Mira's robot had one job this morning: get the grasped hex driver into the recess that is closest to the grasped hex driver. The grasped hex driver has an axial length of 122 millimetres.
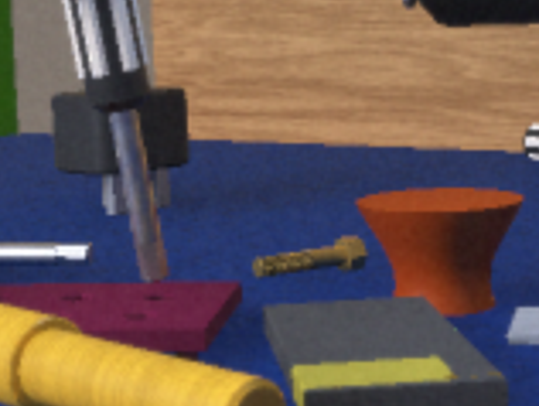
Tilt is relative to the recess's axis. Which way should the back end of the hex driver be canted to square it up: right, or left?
It should be canted right.
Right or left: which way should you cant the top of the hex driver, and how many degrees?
Right, 8 degrees
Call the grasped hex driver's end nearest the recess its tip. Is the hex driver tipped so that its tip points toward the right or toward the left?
Its tip points toward the right.
